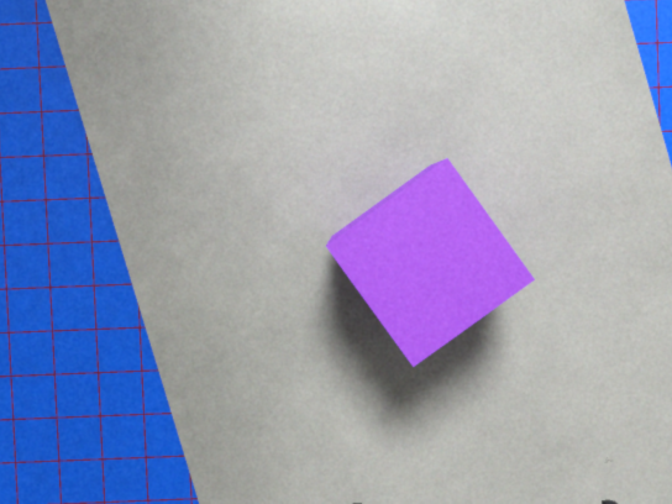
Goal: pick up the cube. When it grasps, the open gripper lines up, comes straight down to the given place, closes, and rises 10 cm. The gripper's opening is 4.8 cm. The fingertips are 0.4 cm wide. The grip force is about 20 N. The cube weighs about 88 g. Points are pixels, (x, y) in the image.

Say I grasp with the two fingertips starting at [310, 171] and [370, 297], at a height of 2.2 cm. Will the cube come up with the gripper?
No
